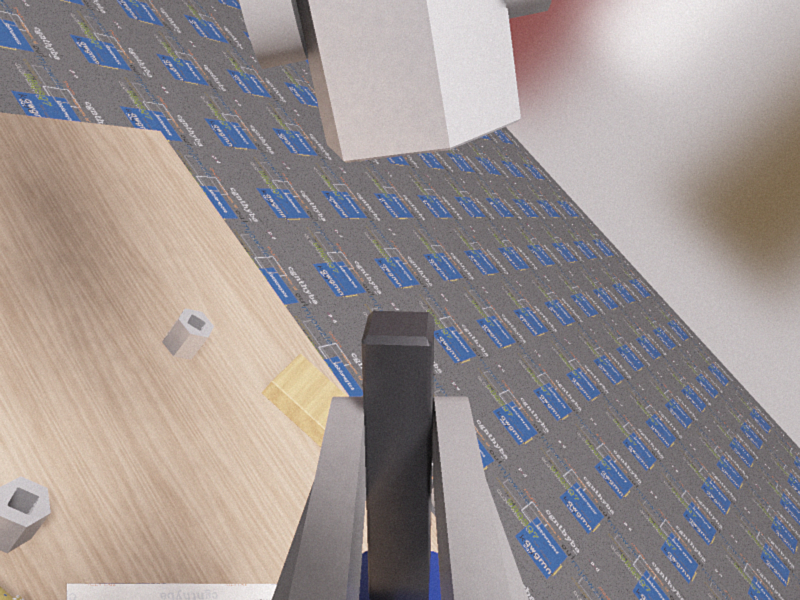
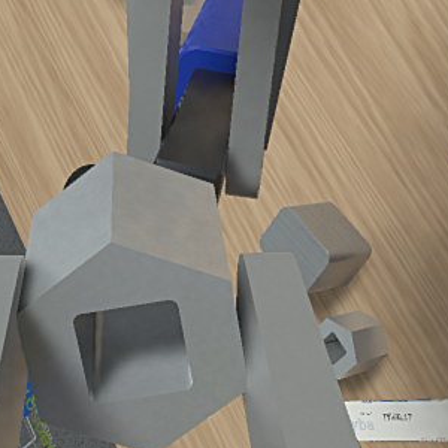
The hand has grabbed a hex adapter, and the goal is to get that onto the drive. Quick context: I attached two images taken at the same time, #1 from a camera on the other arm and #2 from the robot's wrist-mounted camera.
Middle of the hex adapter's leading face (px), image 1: (420, 134)
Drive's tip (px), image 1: (399, 323)
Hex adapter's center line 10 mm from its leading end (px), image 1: (404, 45)
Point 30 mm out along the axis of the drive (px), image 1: (397, 99)
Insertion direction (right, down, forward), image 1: [0.01, 0.91, 0.41]
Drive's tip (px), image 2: (181, 199)
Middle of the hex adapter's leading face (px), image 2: (132, 244)
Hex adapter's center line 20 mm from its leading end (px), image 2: (133, 340)
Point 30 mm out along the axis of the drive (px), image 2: (146, 303)
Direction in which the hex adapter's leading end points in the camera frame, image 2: [-0.01, -0.33, 0.95]
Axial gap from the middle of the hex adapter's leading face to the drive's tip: 26.8 mm
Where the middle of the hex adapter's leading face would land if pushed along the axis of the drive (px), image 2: (166, 160)
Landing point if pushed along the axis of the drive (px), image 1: (418, 341)
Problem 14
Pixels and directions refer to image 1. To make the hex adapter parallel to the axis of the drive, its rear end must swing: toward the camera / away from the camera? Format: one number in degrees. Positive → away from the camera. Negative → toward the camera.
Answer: -1
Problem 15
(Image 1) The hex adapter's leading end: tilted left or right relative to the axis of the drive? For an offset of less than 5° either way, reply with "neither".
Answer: Right
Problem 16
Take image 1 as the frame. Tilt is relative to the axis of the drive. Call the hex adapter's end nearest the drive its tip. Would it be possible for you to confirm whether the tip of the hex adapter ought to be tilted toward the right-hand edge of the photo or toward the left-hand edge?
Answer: It ought to be tilted toward the left-hand edge.
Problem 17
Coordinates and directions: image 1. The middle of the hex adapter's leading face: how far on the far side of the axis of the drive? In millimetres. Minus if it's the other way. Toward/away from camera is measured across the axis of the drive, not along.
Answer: -5.3
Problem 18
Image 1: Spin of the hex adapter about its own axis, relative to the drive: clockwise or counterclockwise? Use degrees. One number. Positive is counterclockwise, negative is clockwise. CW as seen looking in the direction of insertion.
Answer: +18
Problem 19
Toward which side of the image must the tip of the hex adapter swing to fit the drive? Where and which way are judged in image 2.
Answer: Right
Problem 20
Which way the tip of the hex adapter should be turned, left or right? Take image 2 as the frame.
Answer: It should be turned to the right.
